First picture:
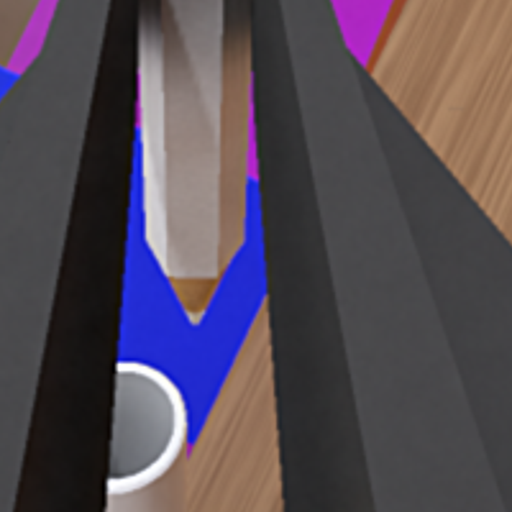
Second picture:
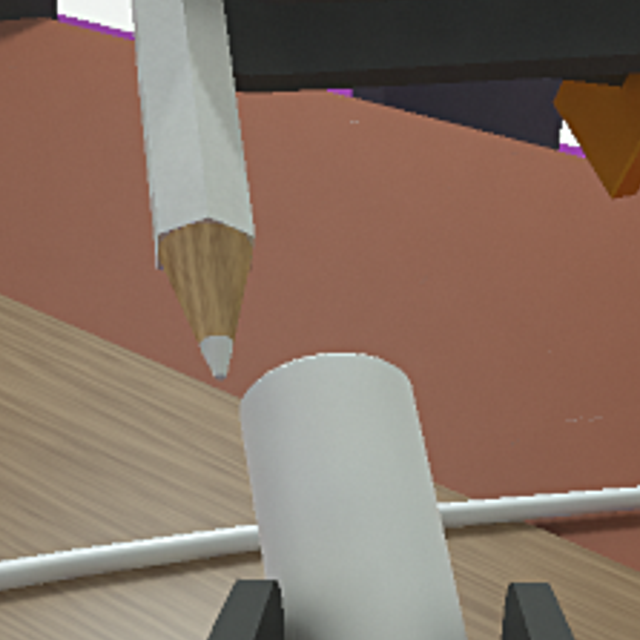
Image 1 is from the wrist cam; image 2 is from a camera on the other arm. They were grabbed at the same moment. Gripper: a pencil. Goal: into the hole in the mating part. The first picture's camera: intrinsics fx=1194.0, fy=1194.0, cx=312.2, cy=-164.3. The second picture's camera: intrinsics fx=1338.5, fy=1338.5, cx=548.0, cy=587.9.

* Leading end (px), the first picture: (195, 319)
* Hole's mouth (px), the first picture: (118, 423)
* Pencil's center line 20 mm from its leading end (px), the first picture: (195, 210)
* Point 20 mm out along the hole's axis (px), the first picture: (111, 316)
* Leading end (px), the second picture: (220, 377)
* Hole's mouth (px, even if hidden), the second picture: (326, 400)
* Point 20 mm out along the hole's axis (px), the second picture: (292, 224)
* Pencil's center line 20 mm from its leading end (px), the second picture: (201, 212)
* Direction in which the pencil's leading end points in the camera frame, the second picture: [0.19, 0.90, -0.39]
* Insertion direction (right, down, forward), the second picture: [0.23, 0.90, -0.38]
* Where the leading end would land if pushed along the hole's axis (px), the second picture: (232, 452)
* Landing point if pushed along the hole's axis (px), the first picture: (195, 362)
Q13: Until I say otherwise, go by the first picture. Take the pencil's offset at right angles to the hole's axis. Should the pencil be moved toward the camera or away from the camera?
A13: toward the camera
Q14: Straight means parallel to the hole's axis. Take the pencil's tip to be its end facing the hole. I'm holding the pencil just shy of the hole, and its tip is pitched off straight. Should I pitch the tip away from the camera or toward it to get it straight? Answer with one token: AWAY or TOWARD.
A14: TOWARD
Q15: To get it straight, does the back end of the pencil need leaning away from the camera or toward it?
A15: Away from the camera
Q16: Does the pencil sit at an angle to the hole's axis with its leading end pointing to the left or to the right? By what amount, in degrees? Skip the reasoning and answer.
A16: 0.1° right
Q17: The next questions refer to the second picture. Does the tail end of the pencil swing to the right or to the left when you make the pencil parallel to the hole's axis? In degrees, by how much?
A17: 1.9° left
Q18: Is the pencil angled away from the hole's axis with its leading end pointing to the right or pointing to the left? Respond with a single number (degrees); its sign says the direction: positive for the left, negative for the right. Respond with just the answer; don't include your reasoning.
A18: 1.9
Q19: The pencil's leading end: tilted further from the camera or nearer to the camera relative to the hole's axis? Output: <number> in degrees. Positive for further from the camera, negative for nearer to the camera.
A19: -0.5
